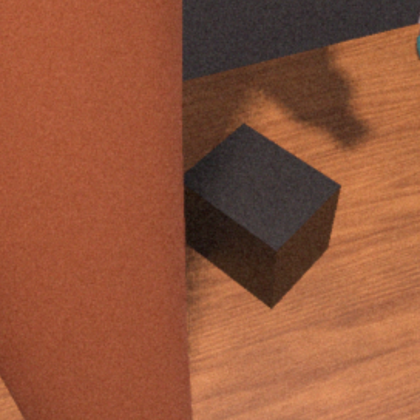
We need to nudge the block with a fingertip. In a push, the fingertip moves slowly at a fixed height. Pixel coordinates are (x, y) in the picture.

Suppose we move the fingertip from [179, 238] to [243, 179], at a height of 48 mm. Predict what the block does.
It slides, and turns clockwise by about 35° (seen from above).
